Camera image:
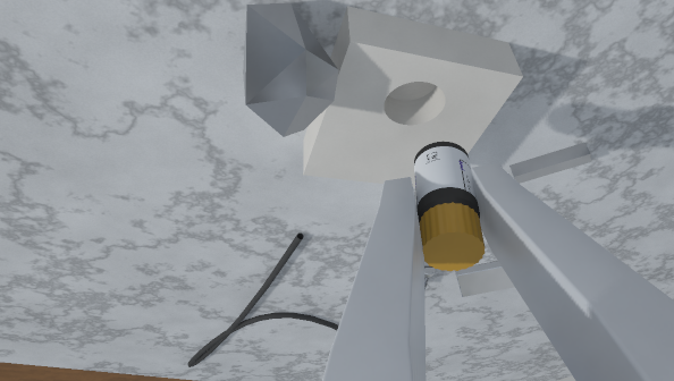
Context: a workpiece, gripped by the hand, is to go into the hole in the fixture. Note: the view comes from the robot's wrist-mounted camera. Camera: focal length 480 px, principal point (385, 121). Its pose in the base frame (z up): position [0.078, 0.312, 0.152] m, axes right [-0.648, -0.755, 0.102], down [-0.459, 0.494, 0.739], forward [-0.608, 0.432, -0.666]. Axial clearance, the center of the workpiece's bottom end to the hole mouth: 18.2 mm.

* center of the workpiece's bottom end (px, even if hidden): (440, 158)
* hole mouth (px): (414, 104)
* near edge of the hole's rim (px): (409, 82)
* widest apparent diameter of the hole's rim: 62 px
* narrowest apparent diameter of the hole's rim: 42 px
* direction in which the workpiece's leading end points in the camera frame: [0.00, -0.62, 0.79]
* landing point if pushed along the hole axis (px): (433, 124)
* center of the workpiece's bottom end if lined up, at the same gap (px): (421, 139)

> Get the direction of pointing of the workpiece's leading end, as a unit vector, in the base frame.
[-0.20, 0.04, -0.98]

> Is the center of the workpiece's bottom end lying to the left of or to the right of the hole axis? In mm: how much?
right, 5.6 mm

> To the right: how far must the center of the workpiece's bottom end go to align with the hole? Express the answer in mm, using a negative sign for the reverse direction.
-5.6

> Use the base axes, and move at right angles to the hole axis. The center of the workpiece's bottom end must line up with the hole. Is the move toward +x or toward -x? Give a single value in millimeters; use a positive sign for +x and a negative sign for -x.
15.3

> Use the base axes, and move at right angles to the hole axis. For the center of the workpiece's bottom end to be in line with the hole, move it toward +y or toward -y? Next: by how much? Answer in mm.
-y, 2.1 mm

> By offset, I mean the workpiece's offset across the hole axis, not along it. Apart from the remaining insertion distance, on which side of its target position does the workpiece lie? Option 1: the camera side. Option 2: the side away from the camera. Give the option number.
2

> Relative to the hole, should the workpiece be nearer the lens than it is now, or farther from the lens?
Nearer

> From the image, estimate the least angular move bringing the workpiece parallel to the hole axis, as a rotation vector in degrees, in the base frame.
[-2, -11, 0]

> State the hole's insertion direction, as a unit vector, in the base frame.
[0.00, 0.00, -1.00]

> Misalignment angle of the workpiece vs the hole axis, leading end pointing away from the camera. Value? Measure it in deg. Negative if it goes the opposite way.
11
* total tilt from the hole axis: 12 deg
